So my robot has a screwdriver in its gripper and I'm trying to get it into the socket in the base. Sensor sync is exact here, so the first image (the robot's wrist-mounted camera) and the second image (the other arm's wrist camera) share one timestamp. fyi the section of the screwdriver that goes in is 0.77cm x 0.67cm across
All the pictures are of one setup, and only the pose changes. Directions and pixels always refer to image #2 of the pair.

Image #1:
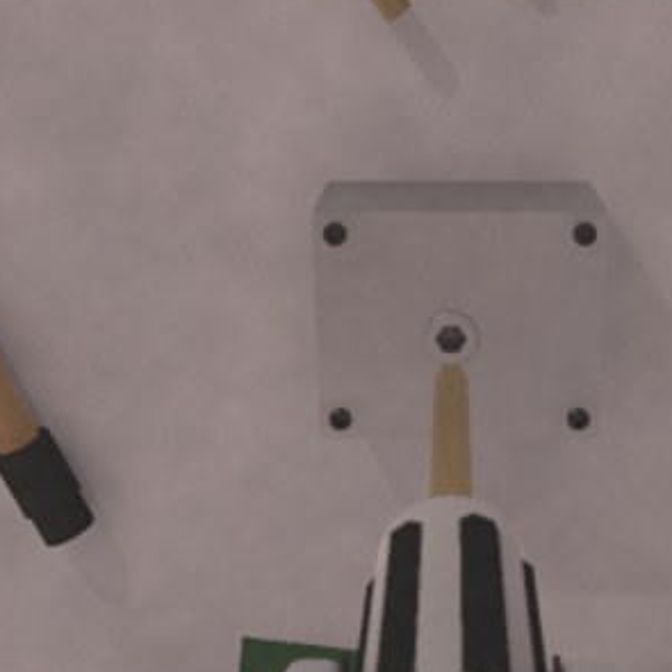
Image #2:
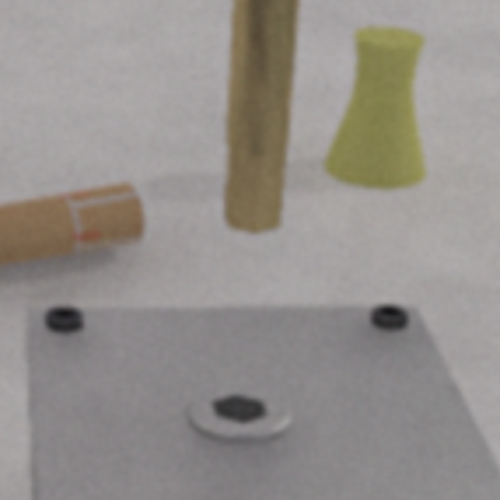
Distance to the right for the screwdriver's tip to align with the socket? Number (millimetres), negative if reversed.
0.0
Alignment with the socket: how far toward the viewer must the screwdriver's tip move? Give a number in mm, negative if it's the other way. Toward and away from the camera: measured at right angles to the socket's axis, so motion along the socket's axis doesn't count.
0.0
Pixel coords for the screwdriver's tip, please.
(251, 223)

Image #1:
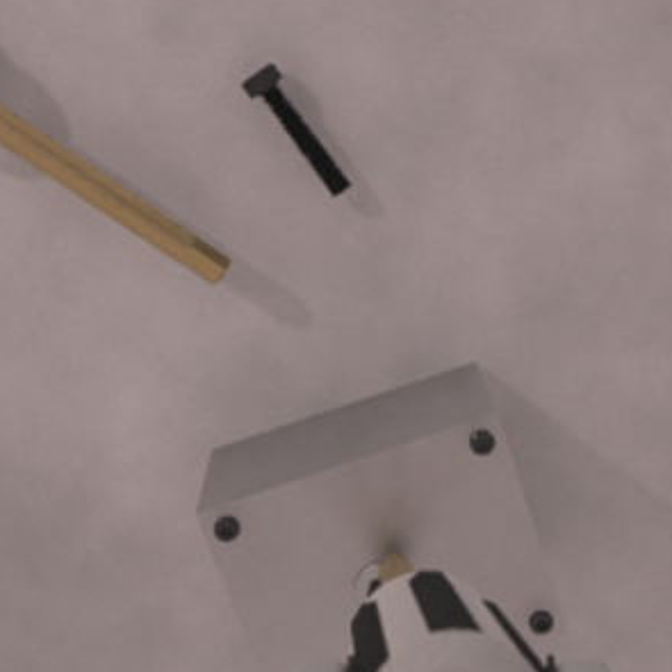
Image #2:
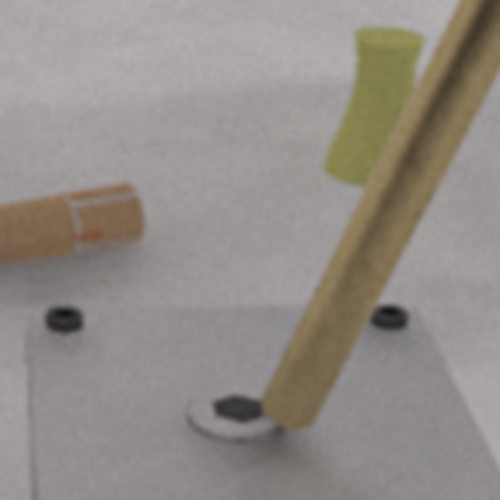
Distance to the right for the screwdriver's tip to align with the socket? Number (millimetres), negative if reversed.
-6.0
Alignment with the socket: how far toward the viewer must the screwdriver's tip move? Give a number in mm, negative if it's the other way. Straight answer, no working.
-3.2
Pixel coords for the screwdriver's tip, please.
(284, 415)

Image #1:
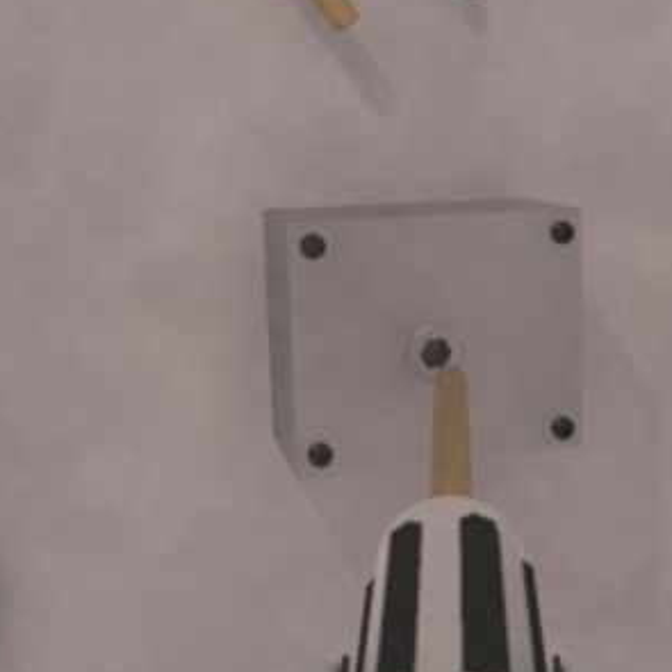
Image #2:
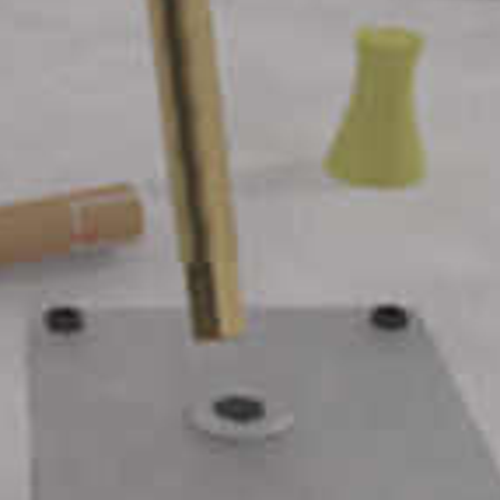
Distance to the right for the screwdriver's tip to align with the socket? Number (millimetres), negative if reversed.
3.3
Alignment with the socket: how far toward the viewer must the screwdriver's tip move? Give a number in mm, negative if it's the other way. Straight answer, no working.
-0.8
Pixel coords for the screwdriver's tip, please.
(218, 337)

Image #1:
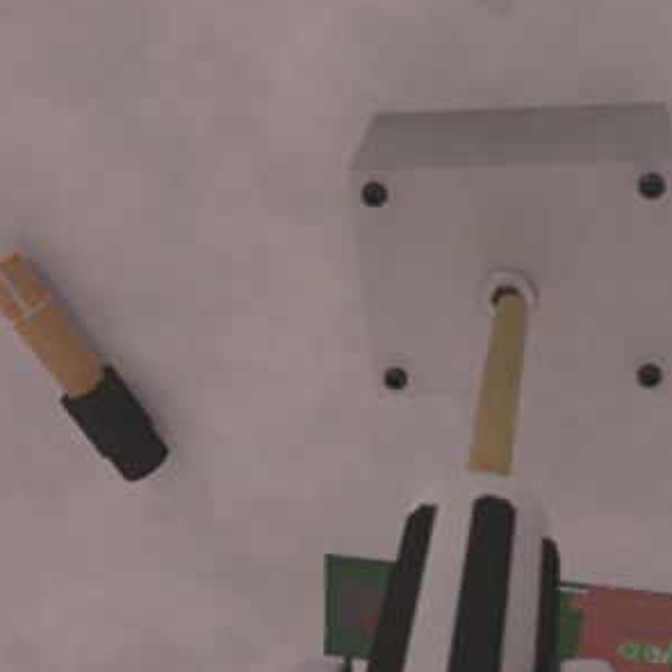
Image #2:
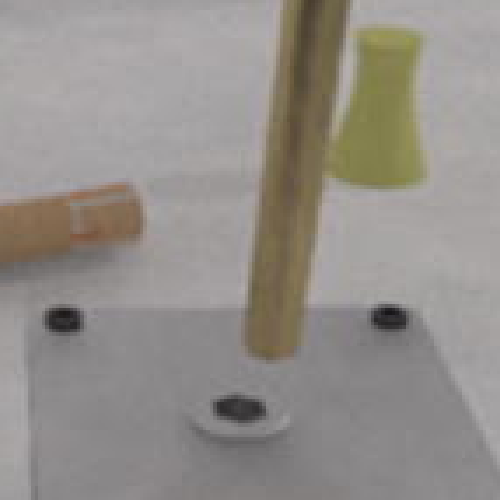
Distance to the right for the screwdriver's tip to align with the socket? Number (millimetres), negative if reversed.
-3.4
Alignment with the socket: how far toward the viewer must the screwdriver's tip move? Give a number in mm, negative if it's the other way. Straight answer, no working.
-1.2
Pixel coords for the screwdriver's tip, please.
(269, 350)

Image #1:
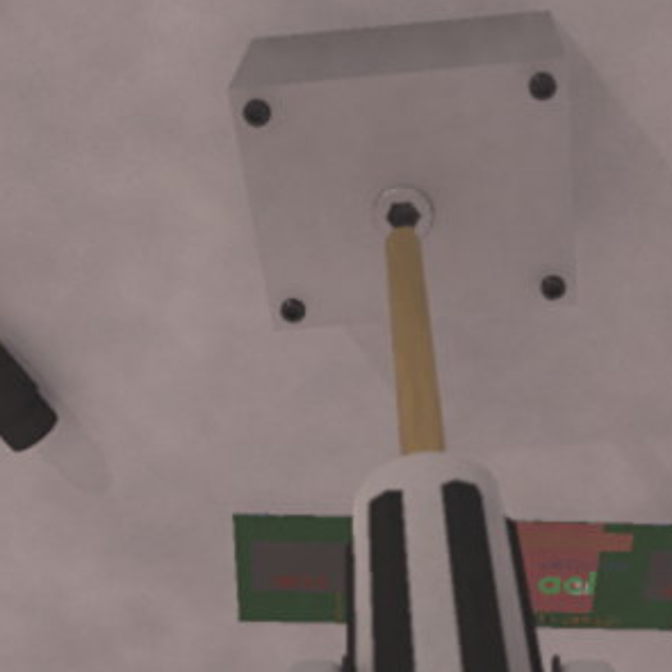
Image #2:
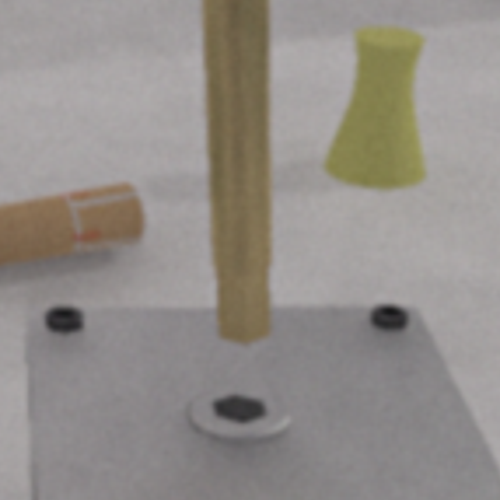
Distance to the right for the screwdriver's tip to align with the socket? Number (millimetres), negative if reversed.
0.1
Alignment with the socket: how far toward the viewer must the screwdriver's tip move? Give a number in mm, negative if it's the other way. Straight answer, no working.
-0.1
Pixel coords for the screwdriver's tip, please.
(243, 332)

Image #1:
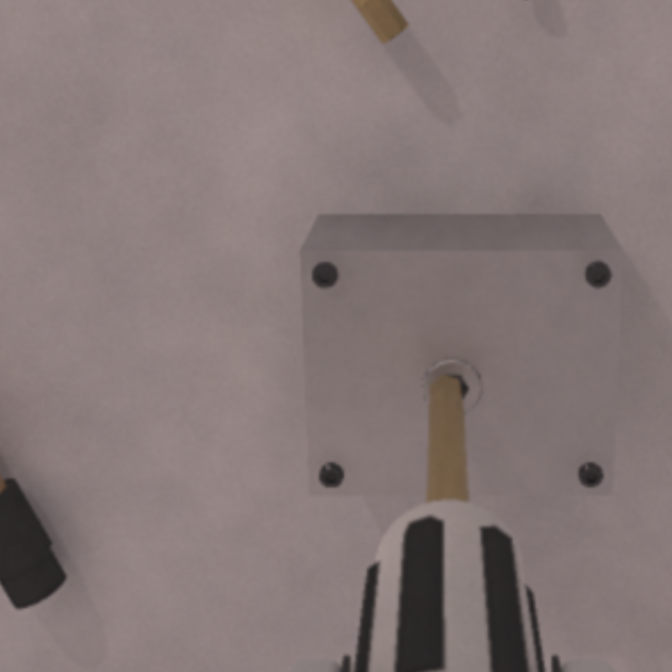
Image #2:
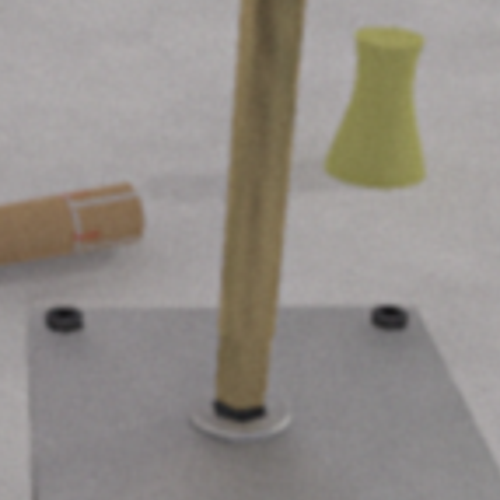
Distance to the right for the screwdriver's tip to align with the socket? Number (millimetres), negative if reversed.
-0.1
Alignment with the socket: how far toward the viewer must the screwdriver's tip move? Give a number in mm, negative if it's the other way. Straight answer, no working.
1.4
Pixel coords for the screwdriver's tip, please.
(241, 397)
